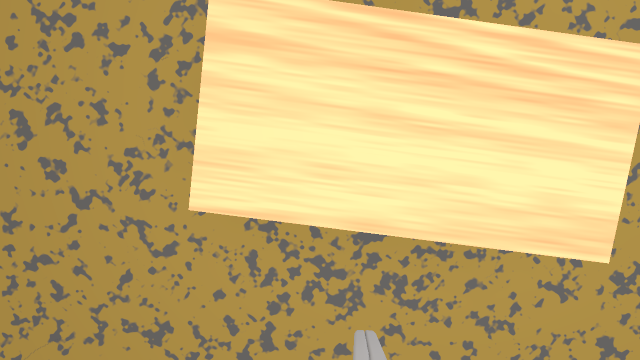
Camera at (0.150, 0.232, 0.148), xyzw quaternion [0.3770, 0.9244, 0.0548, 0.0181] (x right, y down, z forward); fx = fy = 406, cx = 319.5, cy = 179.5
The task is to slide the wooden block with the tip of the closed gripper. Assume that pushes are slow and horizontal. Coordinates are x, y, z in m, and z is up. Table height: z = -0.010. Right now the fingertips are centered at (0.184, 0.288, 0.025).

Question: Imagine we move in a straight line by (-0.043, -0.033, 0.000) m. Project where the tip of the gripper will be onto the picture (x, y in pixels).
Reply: (390, 166)

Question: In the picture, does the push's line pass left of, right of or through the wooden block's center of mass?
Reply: Through it

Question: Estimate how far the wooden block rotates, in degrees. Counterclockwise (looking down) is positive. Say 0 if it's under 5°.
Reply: 0
